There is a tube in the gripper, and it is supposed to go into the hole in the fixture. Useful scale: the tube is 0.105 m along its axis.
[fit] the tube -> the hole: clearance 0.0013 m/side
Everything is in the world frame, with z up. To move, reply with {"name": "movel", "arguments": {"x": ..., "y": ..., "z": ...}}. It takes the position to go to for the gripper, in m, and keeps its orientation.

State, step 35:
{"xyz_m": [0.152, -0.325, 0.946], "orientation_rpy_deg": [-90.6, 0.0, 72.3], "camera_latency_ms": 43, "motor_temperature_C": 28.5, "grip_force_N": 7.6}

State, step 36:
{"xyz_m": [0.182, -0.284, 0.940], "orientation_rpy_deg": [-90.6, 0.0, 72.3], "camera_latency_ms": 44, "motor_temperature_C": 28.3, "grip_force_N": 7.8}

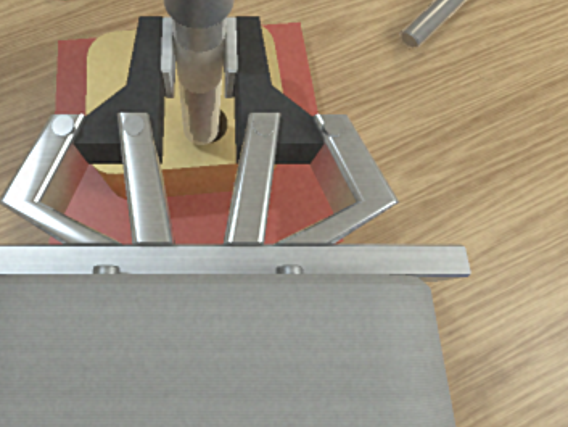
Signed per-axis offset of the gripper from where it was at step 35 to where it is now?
[0.030, 0.041, -0.006]

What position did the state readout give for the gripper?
[0.182, -0.284, 0.940]
